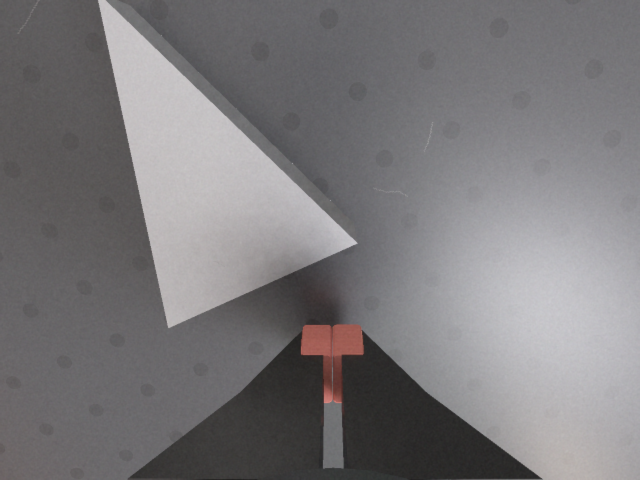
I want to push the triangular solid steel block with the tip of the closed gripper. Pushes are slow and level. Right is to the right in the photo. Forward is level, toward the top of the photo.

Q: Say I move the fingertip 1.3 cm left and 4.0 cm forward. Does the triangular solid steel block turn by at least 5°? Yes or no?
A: Yes

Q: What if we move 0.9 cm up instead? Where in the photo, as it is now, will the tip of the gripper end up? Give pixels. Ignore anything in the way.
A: [332, 362]
